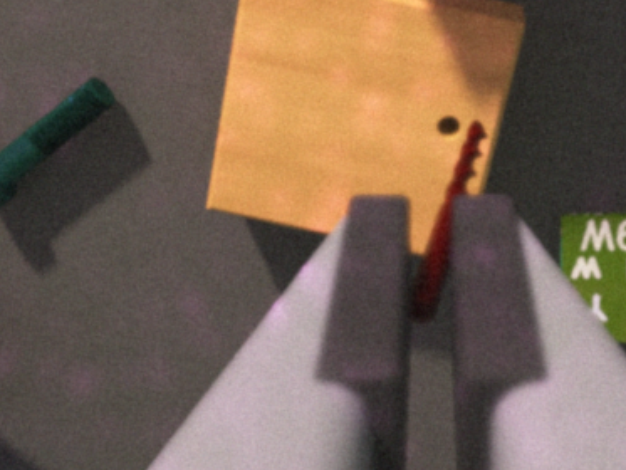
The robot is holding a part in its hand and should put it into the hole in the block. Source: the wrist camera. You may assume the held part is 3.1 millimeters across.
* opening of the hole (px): (448, 128)
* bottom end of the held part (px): (479, 129)
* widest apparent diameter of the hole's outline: 22 px
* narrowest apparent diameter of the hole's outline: 21 px
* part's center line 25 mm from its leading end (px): (458, 192)
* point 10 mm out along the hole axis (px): (446, 148)
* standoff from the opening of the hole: 14.1 mm
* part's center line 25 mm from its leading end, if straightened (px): (477, 191)
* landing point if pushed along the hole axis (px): (479, 101)
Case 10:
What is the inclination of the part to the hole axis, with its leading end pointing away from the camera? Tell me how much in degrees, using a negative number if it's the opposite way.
-1
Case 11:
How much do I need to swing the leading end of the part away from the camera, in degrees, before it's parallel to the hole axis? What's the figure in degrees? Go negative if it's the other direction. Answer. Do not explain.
1
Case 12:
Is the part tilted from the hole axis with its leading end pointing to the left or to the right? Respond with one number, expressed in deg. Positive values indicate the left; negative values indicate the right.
-5
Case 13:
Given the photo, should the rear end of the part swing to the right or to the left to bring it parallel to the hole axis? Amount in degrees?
right, 5 deg
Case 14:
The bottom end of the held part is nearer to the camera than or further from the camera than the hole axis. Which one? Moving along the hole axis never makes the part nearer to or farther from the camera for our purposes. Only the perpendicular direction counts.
nearer
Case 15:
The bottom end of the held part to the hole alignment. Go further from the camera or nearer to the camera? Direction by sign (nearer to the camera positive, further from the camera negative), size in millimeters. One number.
-4.6
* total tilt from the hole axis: 5 deg
